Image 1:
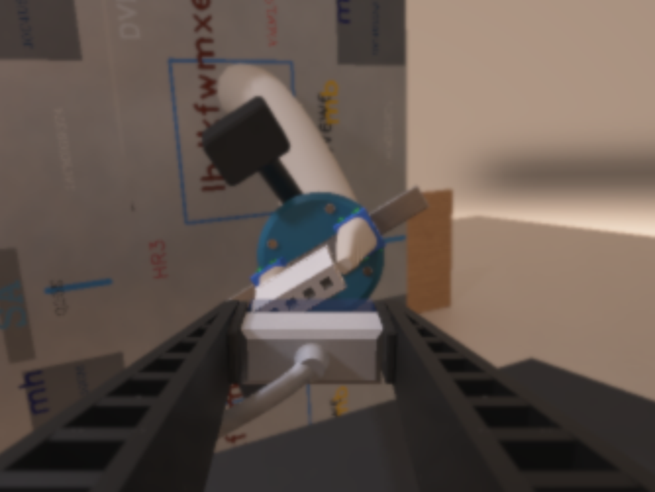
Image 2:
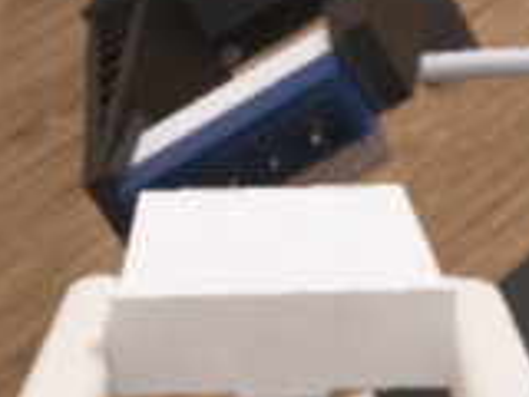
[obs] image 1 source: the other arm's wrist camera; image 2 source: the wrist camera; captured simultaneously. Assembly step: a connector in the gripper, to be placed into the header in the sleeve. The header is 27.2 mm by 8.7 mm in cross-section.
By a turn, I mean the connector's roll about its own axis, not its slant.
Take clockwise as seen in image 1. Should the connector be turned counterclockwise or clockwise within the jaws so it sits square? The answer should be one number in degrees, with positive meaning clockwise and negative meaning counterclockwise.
-1.0
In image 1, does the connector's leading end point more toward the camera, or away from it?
Toward
